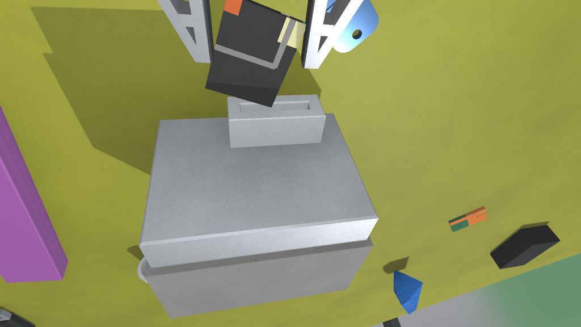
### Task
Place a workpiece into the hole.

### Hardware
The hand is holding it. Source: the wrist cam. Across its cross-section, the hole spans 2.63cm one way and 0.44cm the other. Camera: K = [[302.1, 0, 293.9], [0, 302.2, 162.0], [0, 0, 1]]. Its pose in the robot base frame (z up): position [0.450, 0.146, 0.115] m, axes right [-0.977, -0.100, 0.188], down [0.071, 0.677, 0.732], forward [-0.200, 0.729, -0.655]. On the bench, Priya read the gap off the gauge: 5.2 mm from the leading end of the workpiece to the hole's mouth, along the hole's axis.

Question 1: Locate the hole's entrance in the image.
(276, 106)
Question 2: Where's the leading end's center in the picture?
(239, 96)
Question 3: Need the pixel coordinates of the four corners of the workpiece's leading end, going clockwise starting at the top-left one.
(205, 85), (271, 104), (271, 107), (204, 88)
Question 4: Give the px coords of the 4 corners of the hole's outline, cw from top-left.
(240, 103), (308, 101), (310, 108), (241, 110)
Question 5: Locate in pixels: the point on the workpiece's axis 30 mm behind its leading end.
(267, 15)
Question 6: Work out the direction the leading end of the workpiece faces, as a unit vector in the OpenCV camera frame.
[-0.39, 0.65, 0.65]
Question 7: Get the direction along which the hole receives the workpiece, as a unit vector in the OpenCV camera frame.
[-0.10, 0.68, 0.73]
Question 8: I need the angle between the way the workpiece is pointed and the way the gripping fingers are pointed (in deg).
17°
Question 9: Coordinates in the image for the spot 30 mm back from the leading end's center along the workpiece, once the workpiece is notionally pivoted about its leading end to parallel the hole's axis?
(236, 8)
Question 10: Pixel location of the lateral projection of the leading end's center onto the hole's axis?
(276, 94)
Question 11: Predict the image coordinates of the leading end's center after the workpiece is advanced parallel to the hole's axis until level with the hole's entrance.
(239, 108)
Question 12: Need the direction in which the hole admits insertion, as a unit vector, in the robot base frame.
[0.00, 1.00, 0.00]
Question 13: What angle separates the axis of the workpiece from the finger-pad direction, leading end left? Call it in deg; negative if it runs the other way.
17
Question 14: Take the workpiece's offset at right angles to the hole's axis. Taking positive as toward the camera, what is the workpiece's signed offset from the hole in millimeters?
+2.4 mm
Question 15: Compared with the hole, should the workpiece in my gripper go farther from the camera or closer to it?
It should go farther from the camera.
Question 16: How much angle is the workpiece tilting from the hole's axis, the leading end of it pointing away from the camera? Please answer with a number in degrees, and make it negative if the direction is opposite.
-1
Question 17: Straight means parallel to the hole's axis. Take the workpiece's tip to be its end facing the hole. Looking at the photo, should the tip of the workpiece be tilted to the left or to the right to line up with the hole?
To the right.
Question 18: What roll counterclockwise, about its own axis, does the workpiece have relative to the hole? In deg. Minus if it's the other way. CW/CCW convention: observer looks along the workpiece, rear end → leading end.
-7
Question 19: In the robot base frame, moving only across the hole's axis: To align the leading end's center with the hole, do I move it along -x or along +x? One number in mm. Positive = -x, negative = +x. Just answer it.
13.7
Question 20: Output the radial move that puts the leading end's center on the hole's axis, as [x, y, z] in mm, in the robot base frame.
[-13.7, 0.0, -0.8]
